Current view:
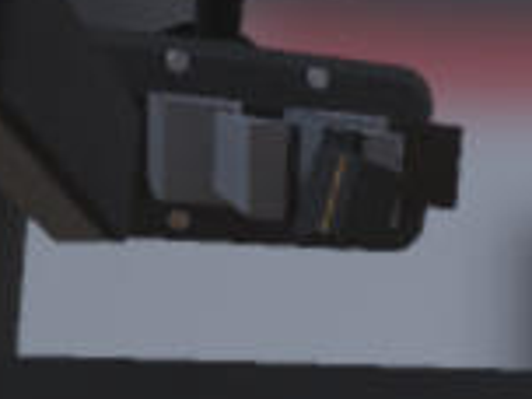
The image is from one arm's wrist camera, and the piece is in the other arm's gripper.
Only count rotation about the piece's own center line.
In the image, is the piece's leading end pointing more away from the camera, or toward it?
Toward

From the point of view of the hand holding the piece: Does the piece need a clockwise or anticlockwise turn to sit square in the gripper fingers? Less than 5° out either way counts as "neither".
Clockwise
